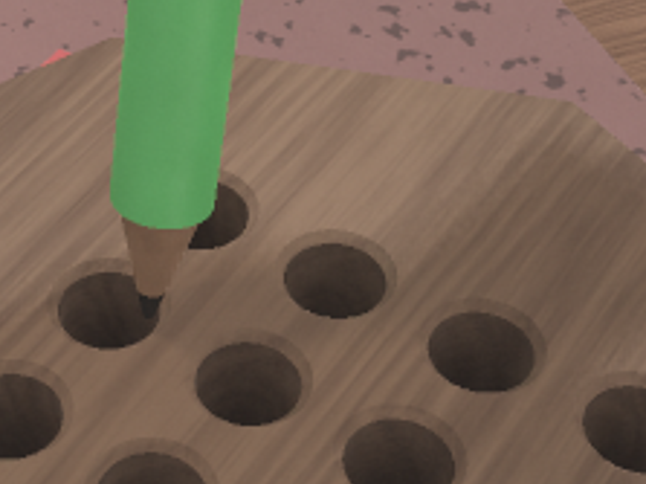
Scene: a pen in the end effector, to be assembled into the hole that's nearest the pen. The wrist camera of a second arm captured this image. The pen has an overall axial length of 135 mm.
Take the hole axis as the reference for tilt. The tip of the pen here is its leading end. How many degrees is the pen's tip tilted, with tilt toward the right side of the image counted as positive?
-5°
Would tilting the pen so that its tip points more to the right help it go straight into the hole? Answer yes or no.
yes
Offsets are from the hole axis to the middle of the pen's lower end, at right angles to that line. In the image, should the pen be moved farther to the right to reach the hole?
No
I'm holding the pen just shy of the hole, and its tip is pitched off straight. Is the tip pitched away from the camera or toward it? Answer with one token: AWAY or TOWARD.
TOWARD
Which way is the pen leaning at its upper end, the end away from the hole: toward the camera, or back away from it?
Back away from it
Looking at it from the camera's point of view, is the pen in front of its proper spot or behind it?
front
